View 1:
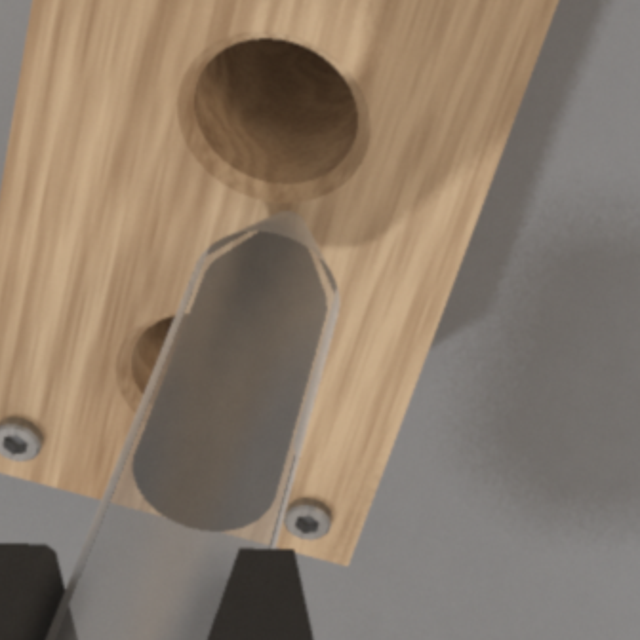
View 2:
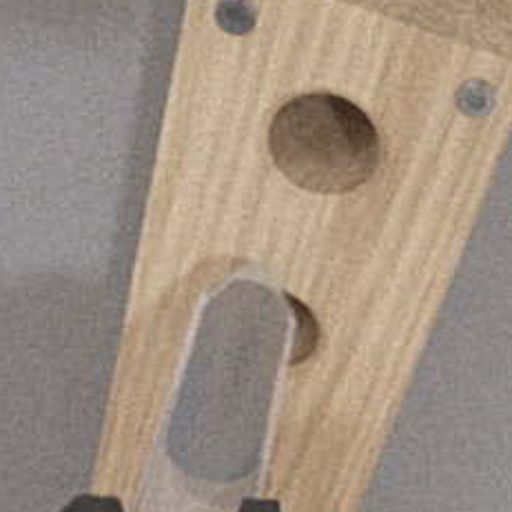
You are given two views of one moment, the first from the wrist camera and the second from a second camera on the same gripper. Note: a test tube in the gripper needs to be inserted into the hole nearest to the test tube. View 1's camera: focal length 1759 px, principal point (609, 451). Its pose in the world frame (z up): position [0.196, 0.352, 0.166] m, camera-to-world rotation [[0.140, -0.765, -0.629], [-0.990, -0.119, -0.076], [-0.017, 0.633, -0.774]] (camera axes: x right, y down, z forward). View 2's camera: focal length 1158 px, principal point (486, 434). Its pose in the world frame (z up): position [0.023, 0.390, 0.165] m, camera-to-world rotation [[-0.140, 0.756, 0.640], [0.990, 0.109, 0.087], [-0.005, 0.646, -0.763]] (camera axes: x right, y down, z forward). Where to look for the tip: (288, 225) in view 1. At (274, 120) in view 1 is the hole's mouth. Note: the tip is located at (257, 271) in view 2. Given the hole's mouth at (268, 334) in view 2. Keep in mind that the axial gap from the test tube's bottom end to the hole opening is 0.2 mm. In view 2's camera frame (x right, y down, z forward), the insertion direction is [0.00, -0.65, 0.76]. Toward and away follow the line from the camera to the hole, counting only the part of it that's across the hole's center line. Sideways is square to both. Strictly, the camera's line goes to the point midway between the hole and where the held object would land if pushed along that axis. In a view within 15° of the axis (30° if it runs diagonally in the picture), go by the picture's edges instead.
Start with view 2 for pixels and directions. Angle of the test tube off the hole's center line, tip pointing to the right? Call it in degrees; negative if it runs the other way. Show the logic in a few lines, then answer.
Tip at (257, 271)
30 mm back along its center line: (220, 416)
If it were straight, that would be at (216, 413)
The difference has a component of 4.7 px to the right
At about 9.01 px/mm, that's 4.7 / 9.01 = 0.5 mm
Its back end leans asin(0.5 / 30) = 1° that way, so its tip points to the left
Final answer: -1

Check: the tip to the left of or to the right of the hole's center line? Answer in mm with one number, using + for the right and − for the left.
-3.5

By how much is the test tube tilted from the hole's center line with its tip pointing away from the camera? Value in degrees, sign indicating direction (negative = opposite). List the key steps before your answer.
Tip at (257, 271)
30 mm back along its center line: (220, 416)
If it were straight, that would be at (216, 413)
The difference has a component of 2.3 px further from the camera
At about 6.62 px/mm, that's 2.3 / 6.62 = 0.3 mm
Its back end leans asin(0.3 / 30) = 1° that way, so its tip points nearer to the camera
Final answer: -1

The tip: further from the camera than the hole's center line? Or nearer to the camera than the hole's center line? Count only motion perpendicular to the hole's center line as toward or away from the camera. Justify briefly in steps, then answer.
View 2: tip at (257, 271), hole at (268, 334)
View 1: tip at (288, 225), hole at (274, 120)
Let g be the gap along the axis, d the offset away from view 2's camera, and s the offset to the right in view 2
s ≈ -3.5 mm
In view 2 it looks -7.8 mm out along the axis: 0.6 g + 0.8 d + 0.01 s = -7.8
In view 1 it looks 8.3 mm out along the axis: 0.51 g - 0.86 d + 0.05 s = 8.3
Solving: g = 0.1 mm, d = -9.8 mm
Final answer: Nearer
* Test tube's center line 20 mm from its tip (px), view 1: (245, 355)
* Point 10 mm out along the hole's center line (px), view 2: (256, 377)
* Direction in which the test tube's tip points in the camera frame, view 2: [-0.01, -0.66, 0.75]
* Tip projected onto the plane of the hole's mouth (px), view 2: (258, 270)
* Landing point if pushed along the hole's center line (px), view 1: (289, 224)
